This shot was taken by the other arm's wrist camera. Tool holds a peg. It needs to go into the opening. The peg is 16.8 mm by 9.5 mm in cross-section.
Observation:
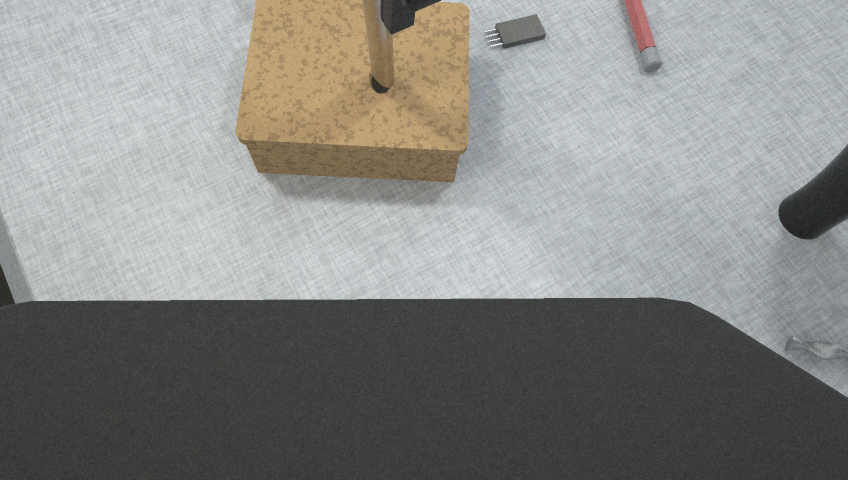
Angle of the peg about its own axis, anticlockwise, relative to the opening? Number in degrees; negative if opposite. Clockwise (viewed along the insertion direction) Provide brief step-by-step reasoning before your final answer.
Across its bottom, its midline runs from [373, 77] to [391, 68]
Matched to the opening, that would run from [372, 72] to [392, 73]
So it's rolled about 32° anticlockwise
=> +32

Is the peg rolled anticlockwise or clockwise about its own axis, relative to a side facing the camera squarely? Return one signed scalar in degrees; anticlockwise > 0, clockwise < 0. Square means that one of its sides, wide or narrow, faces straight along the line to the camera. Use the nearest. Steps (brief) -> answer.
Across its bottom, its midline runs from [373, 77] to [391, 68]
Square to the camera, that would run from [372, 73] to [392, 72]
So it's rolled about 24° anticlockwise
=> +24

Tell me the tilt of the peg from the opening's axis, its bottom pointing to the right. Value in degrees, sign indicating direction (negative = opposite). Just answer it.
+1

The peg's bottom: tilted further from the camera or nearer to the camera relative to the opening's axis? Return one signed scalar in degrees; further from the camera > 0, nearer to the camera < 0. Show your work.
If it were straight, the peg would be seen about 36° from end-on
It's seen about 26° from end-on
Its back end leans 36 - 26 = 10° nearer to the camera, so its bottom points further from the camera
=> +10

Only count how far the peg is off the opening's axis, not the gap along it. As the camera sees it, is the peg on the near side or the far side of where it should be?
the near side
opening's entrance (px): [381, 77]
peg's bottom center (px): [382, 72]
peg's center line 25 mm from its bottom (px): [380, 47]
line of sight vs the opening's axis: 35°
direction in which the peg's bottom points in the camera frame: [-0.03, 0.20, 0.98]
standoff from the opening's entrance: 7.8 mm
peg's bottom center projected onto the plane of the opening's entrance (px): [382, 82]
